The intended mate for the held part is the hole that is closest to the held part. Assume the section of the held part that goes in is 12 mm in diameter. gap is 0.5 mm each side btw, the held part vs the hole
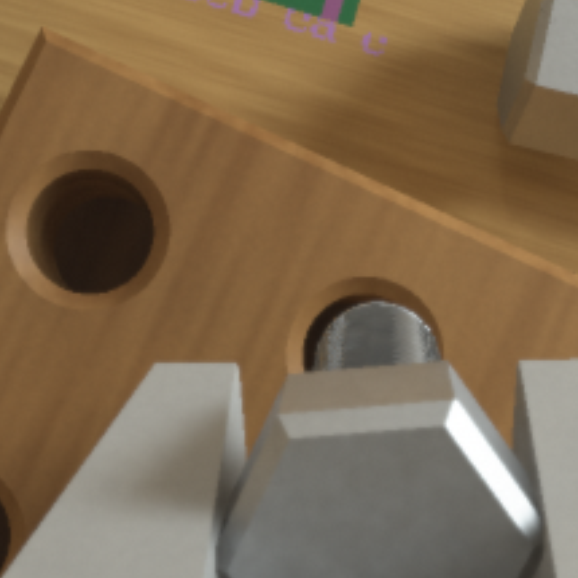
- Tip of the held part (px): [377, 360]
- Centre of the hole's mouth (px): [365, 355]
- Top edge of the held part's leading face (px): [377, 301]
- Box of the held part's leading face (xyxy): [317, 301, 437, 417]
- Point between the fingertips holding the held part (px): [378, 427]
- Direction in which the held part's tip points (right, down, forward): [0.00, -0.18, 0.98]
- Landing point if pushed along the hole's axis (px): [365, 360]
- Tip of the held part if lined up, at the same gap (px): [378, 355]
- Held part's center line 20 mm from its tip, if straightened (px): [406, 360]
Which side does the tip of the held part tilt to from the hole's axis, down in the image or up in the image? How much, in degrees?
14.6 degrees up
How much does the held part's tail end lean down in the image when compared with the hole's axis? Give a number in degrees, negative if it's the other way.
+14.6
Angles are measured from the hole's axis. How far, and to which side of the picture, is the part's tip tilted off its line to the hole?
6.3° to the right
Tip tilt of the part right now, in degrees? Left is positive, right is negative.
-6.3°
